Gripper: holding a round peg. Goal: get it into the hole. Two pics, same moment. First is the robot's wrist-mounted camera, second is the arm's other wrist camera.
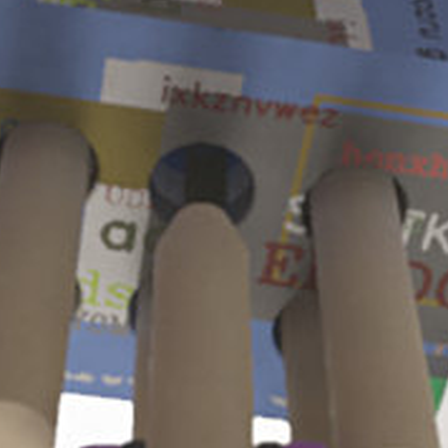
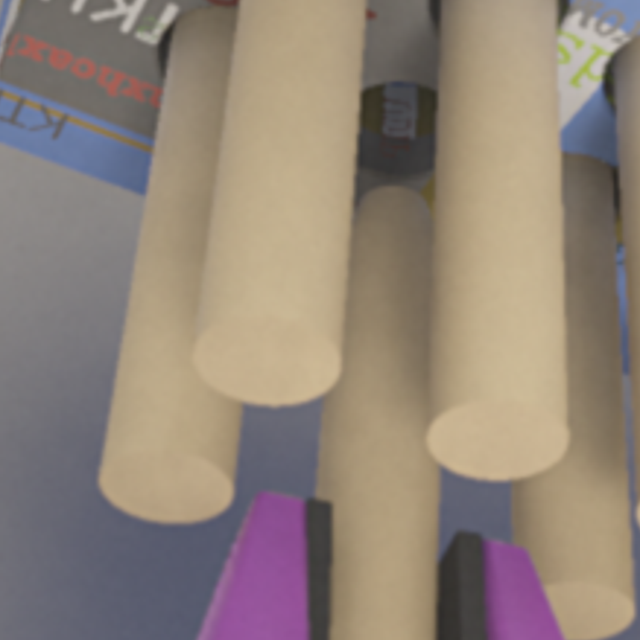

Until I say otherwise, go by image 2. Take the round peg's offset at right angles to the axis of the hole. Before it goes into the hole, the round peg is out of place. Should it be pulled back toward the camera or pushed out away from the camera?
Pulled back
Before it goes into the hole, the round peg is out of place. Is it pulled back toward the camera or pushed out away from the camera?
Pushed out
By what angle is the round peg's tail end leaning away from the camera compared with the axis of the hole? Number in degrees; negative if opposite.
0.0
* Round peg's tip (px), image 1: (201, 227)
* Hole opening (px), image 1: (201, 190)
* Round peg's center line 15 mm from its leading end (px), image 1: (201, 329)
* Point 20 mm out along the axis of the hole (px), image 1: (200, 320)
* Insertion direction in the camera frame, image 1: [0.00, -0.62, 0.78]
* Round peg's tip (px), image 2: (393, 209)
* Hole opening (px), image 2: (400, 132)
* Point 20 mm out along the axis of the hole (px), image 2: (390, 335)
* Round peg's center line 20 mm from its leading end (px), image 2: (381, 426)
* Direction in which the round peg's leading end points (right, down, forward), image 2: [0.04, -0.81, 0.59]
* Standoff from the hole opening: 7 mm
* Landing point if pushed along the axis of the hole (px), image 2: (396, 139)
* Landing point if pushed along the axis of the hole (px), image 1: (201, 183)
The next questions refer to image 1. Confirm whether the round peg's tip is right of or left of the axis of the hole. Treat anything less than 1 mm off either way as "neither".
neither
